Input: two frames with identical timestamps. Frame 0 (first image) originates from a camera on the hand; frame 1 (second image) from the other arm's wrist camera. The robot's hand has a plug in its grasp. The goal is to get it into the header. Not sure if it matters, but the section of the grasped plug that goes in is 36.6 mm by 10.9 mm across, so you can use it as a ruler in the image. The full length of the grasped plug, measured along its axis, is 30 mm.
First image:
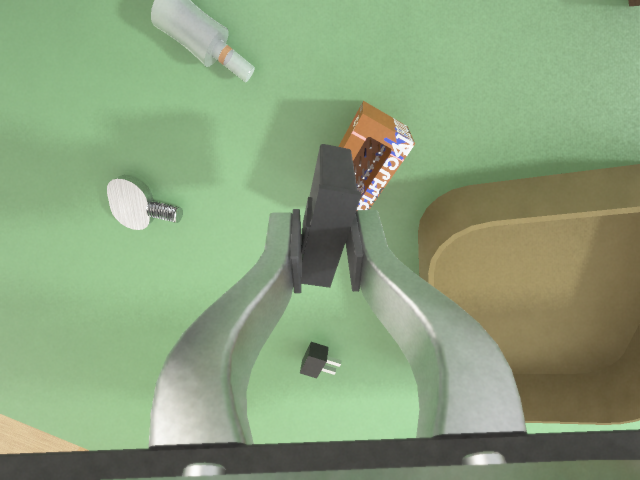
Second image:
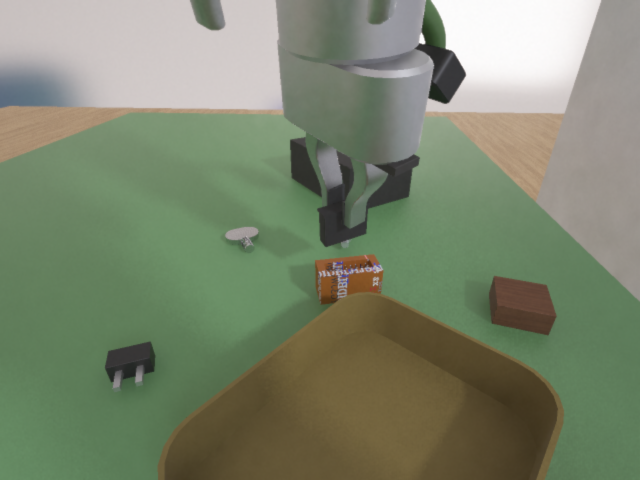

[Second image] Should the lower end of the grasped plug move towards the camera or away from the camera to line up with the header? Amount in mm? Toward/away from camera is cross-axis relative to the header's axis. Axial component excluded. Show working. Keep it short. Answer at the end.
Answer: The second image: leading end at x=343, y=236, header at x=348, y=265
The first image: leading end at x=325, y=191, header at x=356, y=181
Let g be the gap along the axis, d the offset away from the second image's camera, and s the offset to the right in the second image
s ≈ -5.0 mm
In the second image it looks 22.1 mm out along the axis: 0.83 g + 0.56 d + 0.01 s = 22.1
In the first image it looks 4.4 mm out along the axis: 0.39 g - 0.61 d - 0.68 s = 4.4
Solving: g = 19.4 mm, d = 10.8 mm
Final answer: Towards, 10.8 mm

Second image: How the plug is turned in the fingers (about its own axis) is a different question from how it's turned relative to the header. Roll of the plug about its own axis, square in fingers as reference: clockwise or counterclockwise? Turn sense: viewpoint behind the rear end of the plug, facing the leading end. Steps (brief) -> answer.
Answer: Across its leading end, its midline runs from x=322, y=243 to x=363, y=230
Square in the fingers, that would run from x=325, y=246 to x=360, y=227
So it's rolled about 12° clockwise
Final answer: Clockwise

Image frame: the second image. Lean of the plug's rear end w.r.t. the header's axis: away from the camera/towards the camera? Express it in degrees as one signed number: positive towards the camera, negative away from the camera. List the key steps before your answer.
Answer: Leading end at x=343, y=236
10 mm back along its center line: x=343, y=226
If it were straight, that would be at x=343, y=225
The difference has a component of 1.0 px towards the camera
At about 0.61 px/mm, that's 1.0 / 0.61 = 1.6 mm
Its rear end leans asin(1.6 / 10) = 9° that way, so its leading end points away from the camera
Final answer: +9

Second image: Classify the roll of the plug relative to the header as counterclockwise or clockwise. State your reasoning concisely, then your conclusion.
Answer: Across its leading end, its midline runs from x=322, y=243 to x=363, y=230
Matched to the header, that would run from x=320, y=240 to x=365, y=233
So it's rolled about 15° counterclockwise
Final answer: Counterclockwise
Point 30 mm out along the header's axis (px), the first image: x=354, y=215
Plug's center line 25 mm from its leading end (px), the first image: x=325, y=234
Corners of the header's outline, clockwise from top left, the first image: x=368, y=135, x=393, y=149, x=347, y=219, x=325, y=208
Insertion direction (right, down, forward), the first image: [0.13, -0.56, 0.82]
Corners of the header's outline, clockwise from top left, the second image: x=323, y=263, x=369, y=258, x=373, y=266, x=326, y=271
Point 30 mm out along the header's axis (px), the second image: x=350, y=231
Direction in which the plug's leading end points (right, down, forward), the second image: [0.03, 0.77, 0.64]
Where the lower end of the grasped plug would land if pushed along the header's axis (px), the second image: x=342, y=257
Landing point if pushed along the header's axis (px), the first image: x=330, y=172

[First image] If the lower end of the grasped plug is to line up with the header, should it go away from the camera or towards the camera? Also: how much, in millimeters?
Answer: Away, 2.3 mm

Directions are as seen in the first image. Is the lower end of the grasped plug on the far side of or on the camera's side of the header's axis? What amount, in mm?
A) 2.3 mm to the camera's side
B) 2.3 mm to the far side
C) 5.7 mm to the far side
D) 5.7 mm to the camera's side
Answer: A
